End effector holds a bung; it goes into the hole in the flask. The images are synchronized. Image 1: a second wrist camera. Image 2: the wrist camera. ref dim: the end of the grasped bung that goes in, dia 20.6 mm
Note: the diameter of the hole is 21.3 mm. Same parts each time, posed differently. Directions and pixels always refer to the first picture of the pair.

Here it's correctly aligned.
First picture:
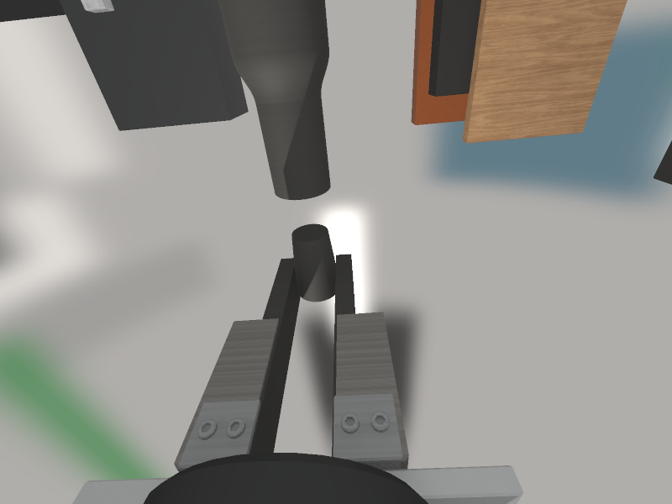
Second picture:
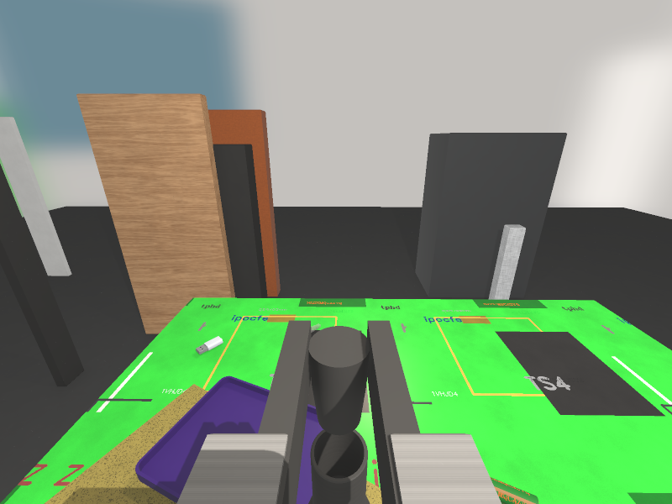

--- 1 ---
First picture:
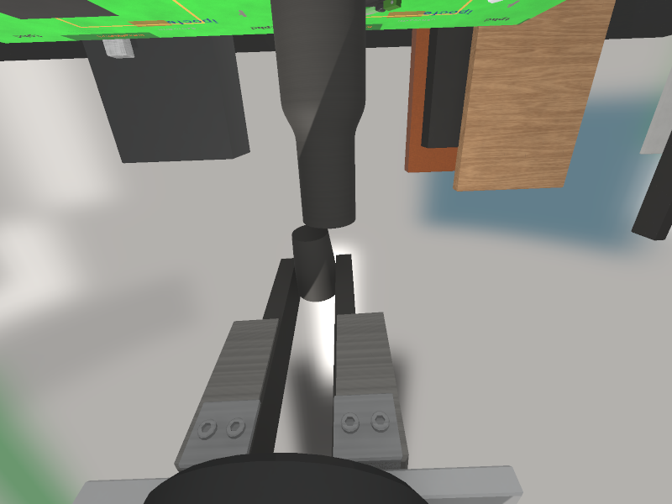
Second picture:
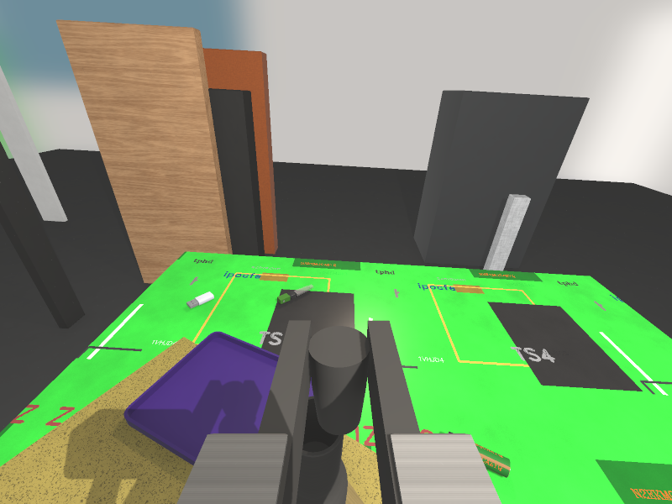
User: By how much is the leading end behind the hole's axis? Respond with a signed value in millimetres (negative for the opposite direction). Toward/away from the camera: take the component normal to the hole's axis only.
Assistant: 1.3
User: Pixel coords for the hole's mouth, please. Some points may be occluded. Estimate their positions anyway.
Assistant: (329, 220)
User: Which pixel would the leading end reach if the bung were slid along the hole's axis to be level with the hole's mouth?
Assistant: (308, 220)
